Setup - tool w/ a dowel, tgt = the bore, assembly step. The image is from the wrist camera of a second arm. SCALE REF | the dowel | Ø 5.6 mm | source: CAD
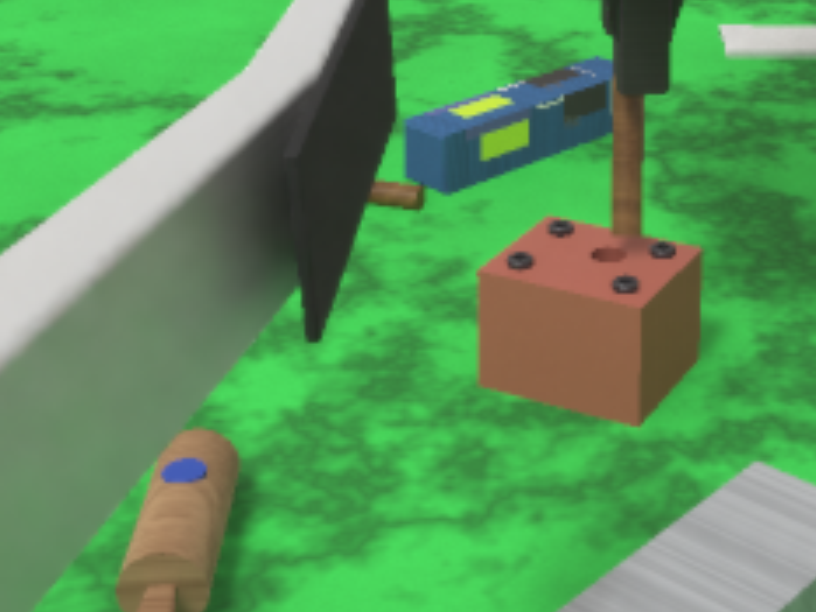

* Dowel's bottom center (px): (626, 235)
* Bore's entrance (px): (608, 254)
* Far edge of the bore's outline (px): (608, 247)
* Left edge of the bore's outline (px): (590, 254)
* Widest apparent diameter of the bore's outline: 36 px
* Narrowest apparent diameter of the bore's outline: 16 px
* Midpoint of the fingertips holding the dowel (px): (633, 52)
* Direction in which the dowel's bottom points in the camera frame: [-0.01, 1.00, -0.04]
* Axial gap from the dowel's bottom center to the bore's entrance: 4 mm
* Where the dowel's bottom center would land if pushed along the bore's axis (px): (626, 254)
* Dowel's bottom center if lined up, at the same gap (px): (608, 235)
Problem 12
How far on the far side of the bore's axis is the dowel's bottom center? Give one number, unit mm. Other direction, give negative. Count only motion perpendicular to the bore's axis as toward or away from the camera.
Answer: 0
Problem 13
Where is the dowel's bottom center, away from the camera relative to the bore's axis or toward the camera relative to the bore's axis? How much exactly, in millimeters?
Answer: 0 mm
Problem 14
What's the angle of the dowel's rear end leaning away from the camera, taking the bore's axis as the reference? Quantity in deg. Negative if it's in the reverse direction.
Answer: 20
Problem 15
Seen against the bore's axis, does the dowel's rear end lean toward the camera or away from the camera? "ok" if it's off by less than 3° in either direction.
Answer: Away
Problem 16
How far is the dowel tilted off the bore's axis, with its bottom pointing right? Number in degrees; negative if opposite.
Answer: 0
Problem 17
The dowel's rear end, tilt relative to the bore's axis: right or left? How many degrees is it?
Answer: 0°
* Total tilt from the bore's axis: 20°
